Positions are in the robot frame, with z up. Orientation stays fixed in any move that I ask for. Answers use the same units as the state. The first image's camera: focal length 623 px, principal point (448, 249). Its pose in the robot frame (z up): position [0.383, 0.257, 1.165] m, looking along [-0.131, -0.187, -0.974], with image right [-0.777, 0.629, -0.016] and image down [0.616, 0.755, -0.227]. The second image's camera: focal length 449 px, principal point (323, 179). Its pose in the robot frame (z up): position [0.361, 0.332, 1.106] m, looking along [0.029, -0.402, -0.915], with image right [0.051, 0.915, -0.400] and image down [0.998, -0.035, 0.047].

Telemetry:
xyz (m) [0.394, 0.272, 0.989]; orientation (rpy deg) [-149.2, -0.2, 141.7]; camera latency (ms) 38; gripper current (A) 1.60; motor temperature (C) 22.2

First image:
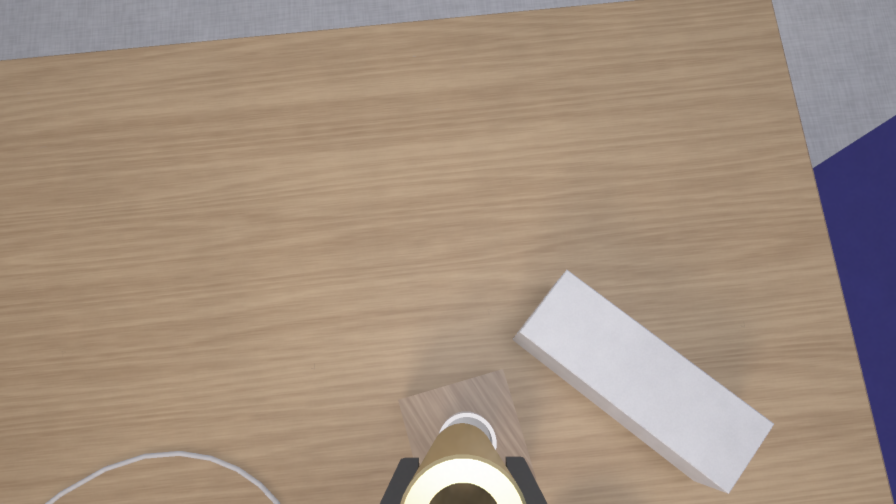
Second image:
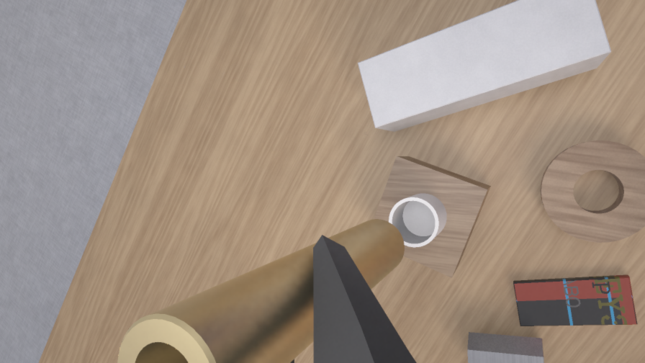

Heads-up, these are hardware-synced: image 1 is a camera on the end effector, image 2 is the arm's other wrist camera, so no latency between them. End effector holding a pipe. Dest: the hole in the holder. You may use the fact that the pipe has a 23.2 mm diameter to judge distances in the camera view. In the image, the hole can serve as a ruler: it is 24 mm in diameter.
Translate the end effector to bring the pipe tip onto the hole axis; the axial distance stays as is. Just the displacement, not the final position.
[-0.002, 0.002, 0.000]

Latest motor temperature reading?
22.2 C

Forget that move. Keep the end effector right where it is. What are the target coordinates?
[0.394, 0.272, 0.989]
